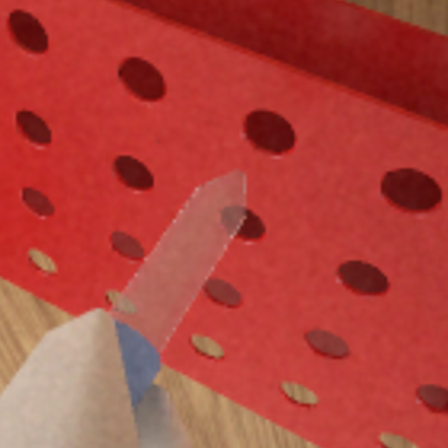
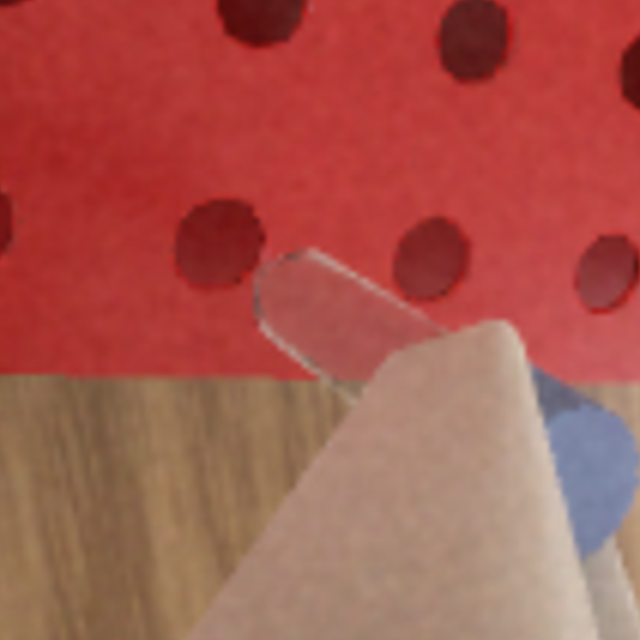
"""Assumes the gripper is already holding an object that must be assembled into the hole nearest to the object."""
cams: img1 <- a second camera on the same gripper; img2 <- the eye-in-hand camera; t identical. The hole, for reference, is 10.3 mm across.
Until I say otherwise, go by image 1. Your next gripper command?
It's lined up and straight, so guide it straight in.

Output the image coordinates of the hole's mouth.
[267, 134]

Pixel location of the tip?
[239, 174]

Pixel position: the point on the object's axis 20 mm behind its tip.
[188, 252]

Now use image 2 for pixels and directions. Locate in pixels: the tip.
[266, 274]

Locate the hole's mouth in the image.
[221, 245]

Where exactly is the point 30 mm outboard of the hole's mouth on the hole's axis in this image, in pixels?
[341, 330]

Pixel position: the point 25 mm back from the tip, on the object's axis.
[379, 353]

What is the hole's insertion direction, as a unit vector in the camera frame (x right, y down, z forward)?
[-0.54, -0.21, 0.82]

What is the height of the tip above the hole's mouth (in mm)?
12.0

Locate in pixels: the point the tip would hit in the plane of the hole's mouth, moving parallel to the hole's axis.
[223, 244]

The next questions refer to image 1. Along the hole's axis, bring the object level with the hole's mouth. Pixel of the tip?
[266, 134]
